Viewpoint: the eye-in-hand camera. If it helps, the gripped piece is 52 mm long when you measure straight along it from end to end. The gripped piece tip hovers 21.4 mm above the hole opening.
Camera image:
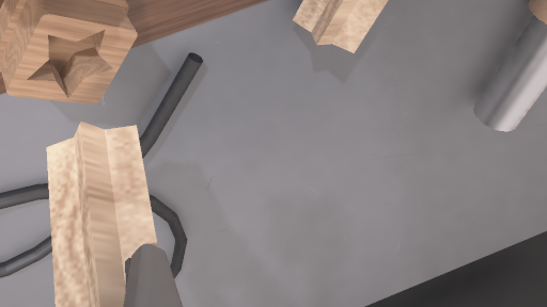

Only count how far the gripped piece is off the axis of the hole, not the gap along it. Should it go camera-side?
Yes.
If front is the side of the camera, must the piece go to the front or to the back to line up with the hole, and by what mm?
To the front, 9.9 mm.
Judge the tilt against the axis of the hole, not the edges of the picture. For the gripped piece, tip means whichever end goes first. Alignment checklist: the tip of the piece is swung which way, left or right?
right
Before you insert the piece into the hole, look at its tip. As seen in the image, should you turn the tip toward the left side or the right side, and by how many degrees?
The left side, 14 degrees
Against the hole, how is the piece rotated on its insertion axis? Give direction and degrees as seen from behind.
Clockwise 9°
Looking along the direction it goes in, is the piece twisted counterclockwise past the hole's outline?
No.
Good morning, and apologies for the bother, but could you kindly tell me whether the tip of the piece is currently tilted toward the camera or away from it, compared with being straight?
Toward
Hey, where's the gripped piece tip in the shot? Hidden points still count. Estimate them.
[95, 142]
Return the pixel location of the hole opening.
[73, 63]
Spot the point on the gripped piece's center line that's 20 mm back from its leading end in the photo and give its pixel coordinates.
[104, 216]
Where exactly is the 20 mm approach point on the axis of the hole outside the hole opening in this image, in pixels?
[94, 112]
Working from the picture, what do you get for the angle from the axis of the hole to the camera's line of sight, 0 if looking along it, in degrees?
45 degrees
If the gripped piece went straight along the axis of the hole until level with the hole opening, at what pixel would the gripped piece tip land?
[73, 88]
